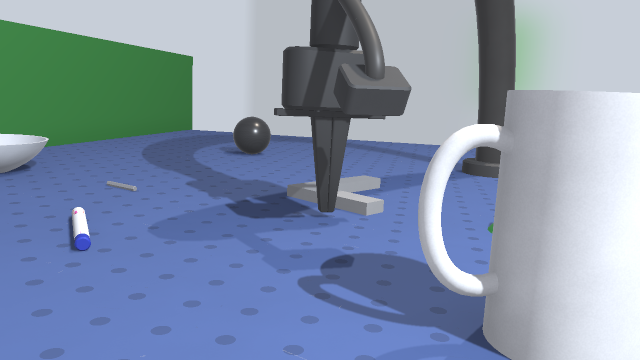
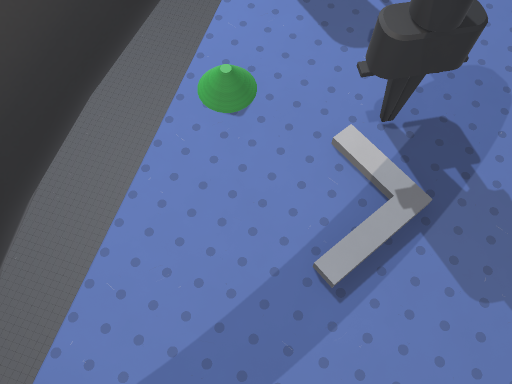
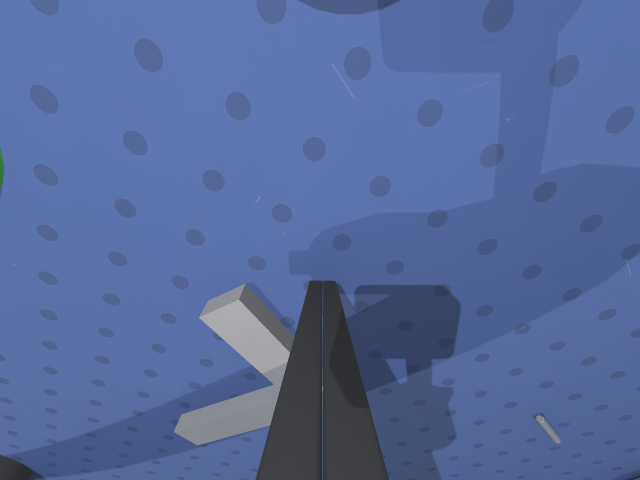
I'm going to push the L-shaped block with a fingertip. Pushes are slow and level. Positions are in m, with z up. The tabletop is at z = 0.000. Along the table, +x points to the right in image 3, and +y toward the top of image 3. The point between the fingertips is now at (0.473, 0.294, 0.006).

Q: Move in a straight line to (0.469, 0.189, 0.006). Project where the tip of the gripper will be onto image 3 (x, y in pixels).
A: (316, 399)

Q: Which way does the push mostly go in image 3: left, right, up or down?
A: down

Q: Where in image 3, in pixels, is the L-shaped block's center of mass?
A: (259, 388)

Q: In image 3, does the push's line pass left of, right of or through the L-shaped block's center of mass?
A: Right of it

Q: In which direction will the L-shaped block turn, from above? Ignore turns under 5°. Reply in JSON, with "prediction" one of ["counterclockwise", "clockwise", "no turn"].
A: {"prediction": "clockwise"}
